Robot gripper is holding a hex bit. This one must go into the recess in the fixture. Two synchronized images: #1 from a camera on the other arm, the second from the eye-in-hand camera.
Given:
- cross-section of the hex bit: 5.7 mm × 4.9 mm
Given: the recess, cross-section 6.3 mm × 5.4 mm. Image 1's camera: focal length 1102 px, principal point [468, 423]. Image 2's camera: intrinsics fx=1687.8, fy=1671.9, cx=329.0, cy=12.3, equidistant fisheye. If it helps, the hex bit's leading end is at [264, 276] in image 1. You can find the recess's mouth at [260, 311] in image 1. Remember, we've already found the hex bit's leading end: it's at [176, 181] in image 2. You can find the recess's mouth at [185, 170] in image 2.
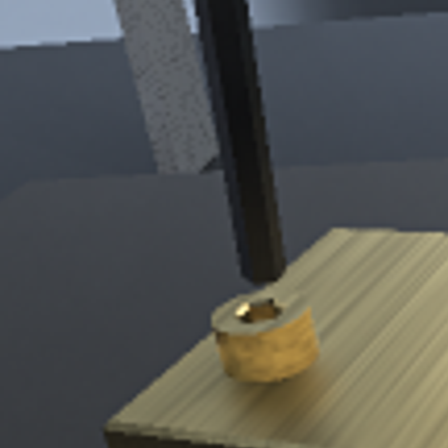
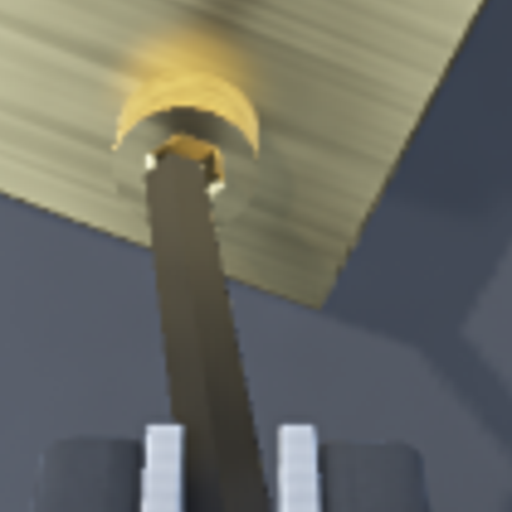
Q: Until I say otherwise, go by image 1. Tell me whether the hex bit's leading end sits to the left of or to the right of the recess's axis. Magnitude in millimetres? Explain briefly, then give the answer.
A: Leading end at [264, 276], recess at [260, 311]
Gap along the axis ≈ 4.5 mm
Pushed straight in, it lands at [271, 307]
Its miss has a component of 12.3 px right
Scale that way ≈ 7.9 px/mm
Offset = 12.3 / 7.9 = 1.6 mm
Answer: 1.6 mm right
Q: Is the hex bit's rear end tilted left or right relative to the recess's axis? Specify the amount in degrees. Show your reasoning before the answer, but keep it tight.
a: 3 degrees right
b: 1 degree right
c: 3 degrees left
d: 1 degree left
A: Leading end at [264, 276]
30 mm back along its center line: [226, 36]
If it were straight, that would be at [209, 30]
The difference has a component of 14.3 px right
At about 9.13 px/mm, that's 14.3 / 9.13 = 1.6 mm
Its rear end leans asin(1.6 / 30) = 3° that way, so its leading end points left
Answer: a
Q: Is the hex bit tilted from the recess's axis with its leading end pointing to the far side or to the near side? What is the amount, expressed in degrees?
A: 7 degrees to the far side
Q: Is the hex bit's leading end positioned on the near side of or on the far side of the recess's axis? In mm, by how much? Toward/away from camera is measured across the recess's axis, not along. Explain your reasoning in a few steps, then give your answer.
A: Image 1: leading end at [264, 276], recess at [260, 311]
Image 2: leading end at [176, 181], recess at [185, 170]
Let g be the gap along the axis, d the offset away from image 1's camera, and s the offset to the right in image 1
s ≈ 1.6 mm
In image 1 it looks 4.2 mm out along the axis: 0.91 g + 0.41 d = 4.2
In image 2 it looks -0.7 mm across the axis (right is positive): -0.96 d - 0.28 s = -0.7
Solving: g = 4.5 mm, d = 0.3 mm
Answer: 0.3 mm to the far side
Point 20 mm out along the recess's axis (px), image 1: [225, 159]
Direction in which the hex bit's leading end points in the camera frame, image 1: [0.03, 0.79, 0.61]
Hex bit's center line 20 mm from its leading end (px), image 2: [193, 295]
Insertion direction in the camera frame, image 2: [-0.04, -0.40, 0.92]
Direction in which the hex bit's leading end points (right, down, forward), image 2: [-0.15, -0.33, 0.93]
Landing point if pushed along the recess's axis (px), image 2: [178, 155]
